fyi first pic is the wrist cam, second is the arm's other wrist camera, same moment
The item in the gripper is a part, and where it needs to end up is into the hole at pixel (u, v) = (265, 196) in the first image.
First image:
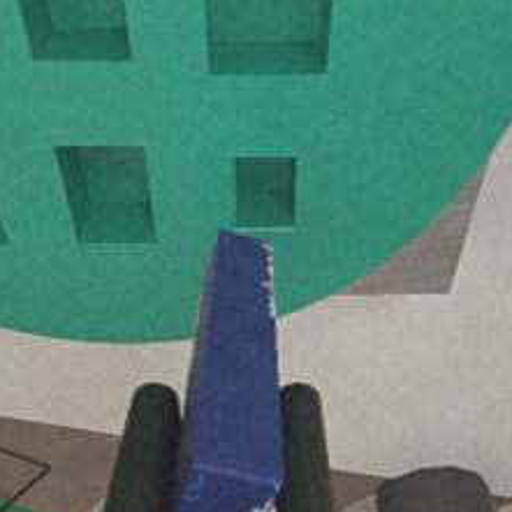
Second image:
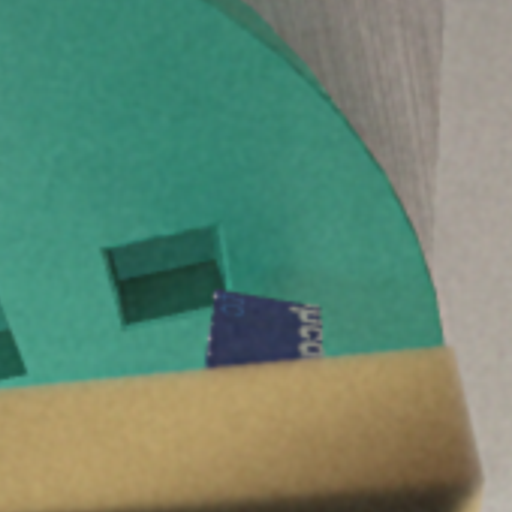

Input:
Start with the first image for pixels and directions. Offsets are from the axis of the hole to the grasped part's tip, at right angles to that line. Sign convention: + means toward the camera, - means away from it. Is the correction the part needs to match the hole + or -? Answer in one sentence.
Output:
The correction is +.
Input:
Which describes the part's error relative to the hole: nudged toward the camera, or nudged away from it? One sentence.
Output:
It's nudged away from the camera.
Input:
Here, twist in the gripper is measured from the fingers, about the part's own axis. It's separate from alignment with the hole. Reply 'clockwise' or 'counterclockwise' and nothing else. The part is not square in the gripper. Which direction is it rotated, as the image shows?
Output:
clockwise
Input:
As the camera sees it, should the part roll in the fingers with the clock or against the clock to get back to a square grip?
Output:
against the clock
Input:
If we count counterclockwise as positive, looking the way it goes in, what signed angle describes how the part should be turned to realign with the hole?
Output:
17°
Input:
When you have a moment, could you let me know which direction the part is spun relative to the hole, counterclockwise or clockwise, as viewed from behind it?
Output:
Clockwise
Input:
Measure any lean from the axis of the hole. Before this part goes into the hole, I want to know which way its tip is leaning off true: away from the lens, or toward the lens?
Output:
Away from the lens
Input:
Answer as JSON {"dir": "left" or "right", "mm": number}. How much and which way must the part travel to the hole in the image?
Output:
{"dir": "right", "mm": 7.4}
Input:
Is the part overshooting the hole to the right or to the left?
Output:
left
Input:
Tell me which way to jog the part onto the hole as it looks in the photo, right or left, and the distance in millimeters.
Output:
Right, 7.4 millimeters
